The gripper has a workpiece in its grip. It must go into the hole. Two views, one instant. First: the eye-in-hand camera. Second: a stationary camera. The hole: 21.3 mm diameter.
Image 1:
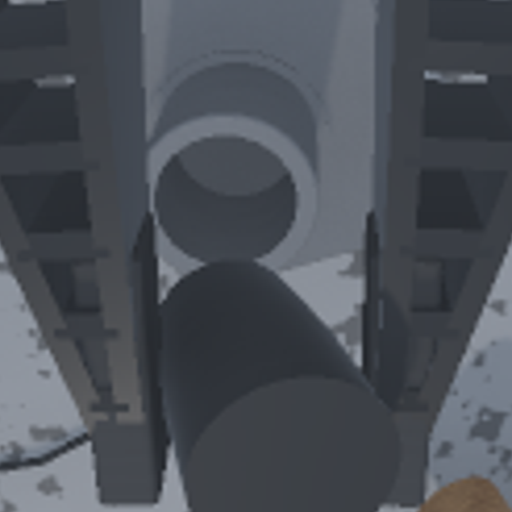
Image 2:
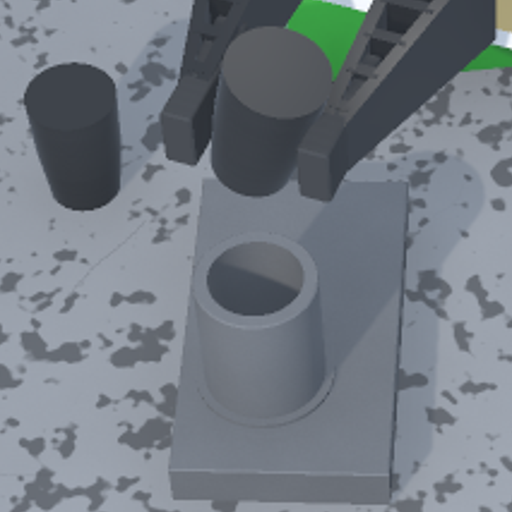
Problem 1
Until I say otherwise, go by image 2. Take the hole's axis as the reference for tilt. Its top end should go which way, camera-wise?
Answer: Away from the camera.
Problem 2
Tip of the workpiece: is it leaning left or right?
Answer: Left.
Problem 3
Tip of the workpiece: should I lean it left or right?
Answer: Right.
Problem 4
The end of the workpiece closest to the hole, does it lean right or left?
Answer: It leans left.
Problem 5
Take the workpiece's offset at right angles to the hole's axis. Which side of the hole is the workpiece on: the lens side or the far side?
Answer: the lens side
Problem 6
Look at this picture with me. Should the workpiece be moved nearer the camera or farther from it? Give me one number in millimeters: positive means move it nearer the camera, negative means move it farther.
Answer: -2 mm
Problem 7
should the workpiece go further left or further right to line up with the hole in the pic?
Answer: further left
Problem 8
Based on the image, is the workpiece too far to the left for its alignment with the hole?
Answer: No
